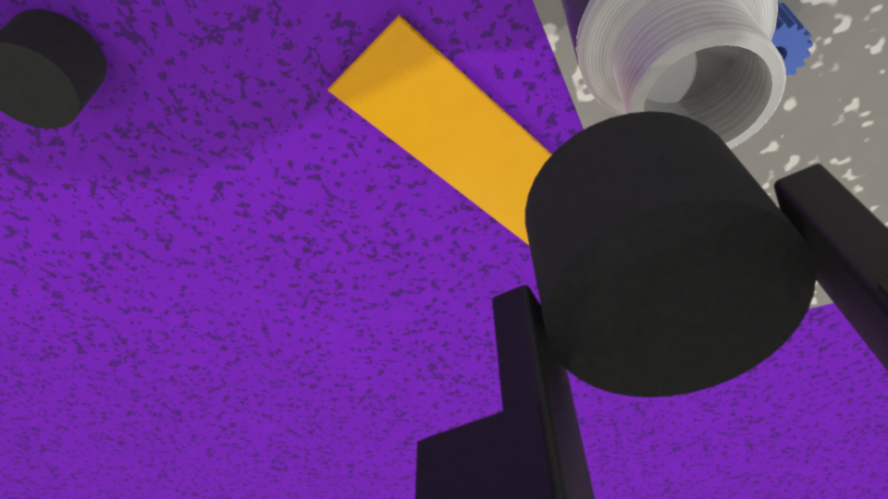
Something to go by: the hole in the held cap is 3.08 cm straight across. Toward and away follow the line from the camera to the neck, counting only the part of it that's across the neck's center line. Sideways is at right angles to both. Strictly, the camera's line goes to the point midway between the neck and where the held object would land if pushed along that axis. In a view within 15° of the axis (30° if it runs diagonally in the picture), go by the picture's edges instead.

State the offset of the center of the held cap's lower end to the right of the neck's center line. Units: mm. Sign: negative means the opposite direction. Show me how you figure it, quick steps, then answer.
Leading end at (629, 208), neck at (706, 102)
Gap along the axis ≈ 32.5 mm
Pushed straight on, it lands at (597, 98)
Its miss has a component of 99.5 px left
Scale that way ≈ 5.4 px/mm
Offset = 99.5 / 5.4 = 18.4 mm
Answer: -18.4
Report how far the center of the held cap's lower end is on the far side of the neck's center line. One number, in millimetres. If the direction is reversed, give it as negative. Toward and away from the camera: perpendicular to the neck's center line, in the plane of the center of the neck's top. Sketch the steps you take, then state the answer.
Leading end at (629, 208), neck at (706, 102)
Gap along the axis ≈ 32.5 mm
Pushed straight on, it lands at (597, 98)
Its miss has a component of 47.1 px to the near side
Scale that way ≈ 4.03 px/mm
Offset = 47.1 / 4.03 = 11.7 mm
Answer: -11.7
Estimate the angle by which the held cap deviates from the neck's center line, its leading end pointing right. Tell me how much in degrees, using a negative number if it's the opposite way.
-6
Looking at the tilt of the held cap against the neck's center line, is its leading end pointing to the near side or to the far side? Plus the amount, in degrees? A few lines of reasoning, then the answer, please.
Leading end at (629, 208)
20 mm back along its center line: (665, 287)
If it were straight, that would be at (657, 305)
The difference has a component of 12.4 px to the near side
At about 4.49 px/mm, that's 12.4 / 4.49 = 2.8 mm
Its tail end leans asin(2.8 / 20) = 8° that way, so its leading end points to the far side
Answer: far side, 8°
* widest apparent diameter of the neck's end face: 160 px
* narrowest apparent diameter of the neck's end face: 112 px
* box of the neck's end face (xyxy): [633, 35, 783, 158]
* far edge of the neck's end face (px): (722, 152)
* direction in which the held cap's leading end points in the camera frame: [0.00, -0.60, 0.80]
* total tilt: 10°
